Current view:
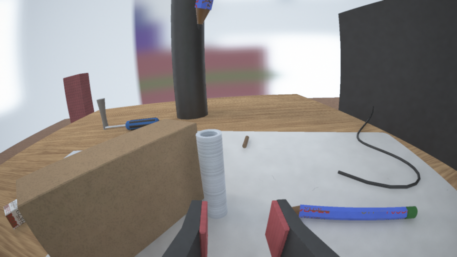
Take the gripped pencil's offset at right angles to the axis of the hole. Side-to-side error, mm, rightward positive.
-1.4 mm

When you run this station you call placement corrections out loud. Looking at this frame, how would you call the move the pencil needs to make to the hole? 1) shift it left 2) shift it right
2

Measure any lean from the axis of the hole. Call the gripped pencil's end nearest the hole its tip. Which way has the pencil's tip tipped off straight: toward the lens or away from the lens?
Away from the lens, by 15°.

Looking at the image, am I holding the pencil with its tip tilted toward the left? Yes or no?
Yes
